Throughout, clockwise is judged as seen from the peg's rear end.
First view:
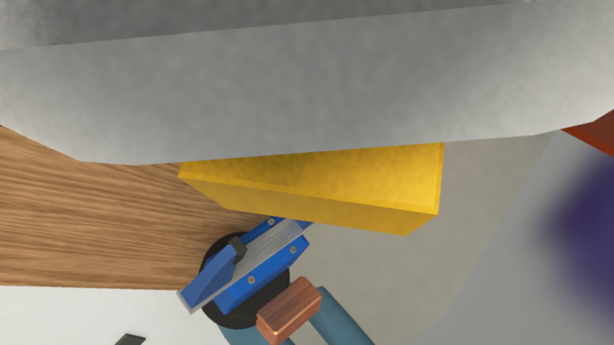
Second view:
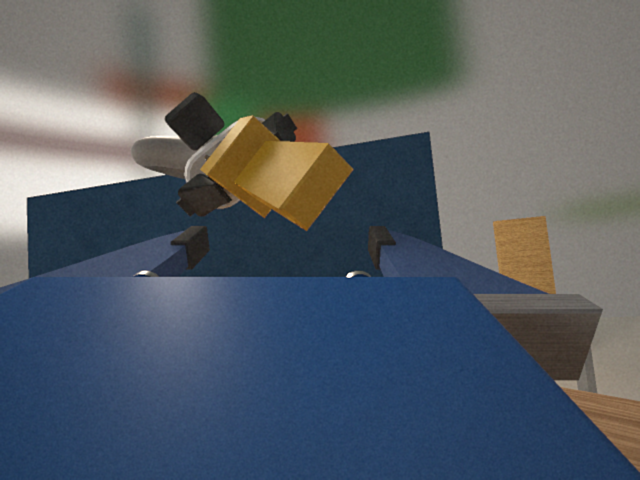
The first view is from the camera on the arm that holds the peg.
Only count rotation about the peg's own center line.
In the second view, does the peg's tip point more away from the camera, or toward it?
Toward
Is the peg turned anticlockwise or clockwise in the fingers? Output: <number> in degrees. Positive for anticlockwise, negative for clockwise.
-12.5
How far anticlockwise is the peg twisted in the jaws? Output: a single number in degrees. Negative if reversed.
-12.5
